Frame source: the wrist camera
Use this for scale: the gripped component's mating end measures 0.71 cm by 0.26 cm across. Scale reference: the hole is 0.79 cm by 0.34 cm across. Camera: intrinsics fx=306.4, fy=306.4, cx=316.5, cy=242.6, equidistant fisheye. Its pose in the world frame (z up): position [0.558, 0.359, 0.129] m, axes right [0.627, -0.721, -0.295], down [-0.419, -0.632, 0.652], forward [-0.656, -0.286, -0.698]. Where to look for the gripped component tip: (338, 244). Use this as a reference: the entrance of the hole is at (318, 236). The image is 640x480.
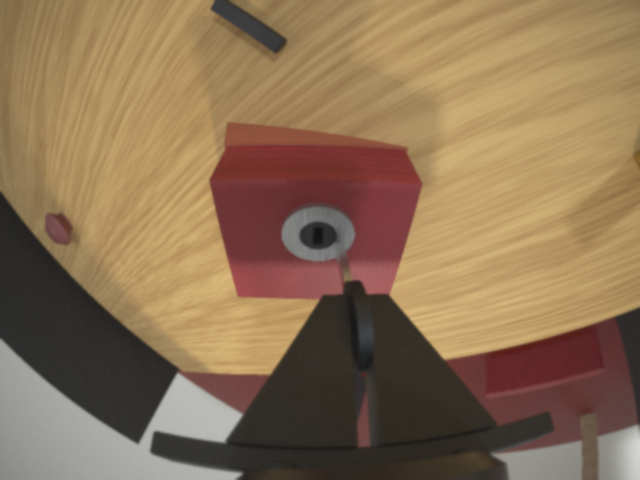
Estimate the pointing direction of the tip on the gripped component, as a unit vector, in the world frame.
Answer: [-0.25, 0.29, -0.92]
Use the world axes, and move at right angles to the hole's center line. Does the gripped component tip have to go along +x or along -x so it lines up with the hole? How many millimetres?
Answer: 2 mm -x
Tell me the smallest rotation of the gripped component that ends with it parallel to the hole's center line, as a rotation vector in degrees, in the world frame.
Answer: [-4, -4, 0]
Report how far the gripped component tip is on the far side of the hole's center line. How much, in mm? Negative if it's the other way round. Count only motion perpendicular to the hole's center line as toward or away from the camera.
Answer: 4
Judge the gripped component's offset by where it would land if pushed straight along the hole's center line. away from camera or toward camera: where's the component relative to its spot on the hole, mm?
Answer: away from camera, 4 mm
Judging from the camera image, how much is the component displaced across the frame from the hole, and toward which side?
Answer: 7 mm toward the right
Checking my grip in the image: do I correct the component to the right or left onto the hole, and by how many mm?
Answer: Left, 7 mm
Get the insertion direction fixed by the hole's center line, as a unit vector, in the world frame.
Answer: [-0.19, 0.23, -0.96]
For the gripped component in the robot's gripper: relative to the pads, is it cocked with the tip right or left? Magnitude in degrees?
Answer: 6° left
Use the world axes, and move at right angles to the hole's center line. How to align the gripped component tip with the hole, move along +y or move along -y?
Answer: +y
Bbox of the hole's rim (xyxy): [313, 227, 323, 244]
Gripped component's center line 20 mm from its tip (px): (348, 288)
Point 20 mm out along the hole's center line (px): (318, 281)
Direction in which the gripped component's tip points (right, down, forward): [-0.10, -0.68, 0.73]
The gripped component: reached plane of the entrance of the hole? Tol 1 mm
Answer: Yes
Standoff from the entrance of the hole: 0 mm
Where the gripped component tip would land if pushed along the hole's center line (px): (338, 243)
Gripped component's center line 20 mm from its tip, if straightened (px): (341, 289)
